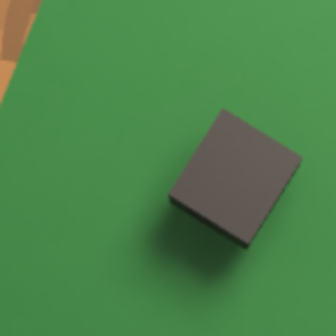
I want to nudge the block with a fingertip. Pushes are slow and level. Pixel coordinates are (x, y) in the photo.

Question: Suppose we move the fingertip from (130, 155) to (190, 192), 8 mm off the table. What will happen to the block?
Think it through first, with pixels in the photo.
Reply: In the photo, it goes mostly right.
The center of mass is at (234, 180).
The push's line passes below the center of mass.
Pushing right, below the center of mass, turns it counterclockwise.
Answer: It slides, and turns counterclockwise by about 20° (seen from above).
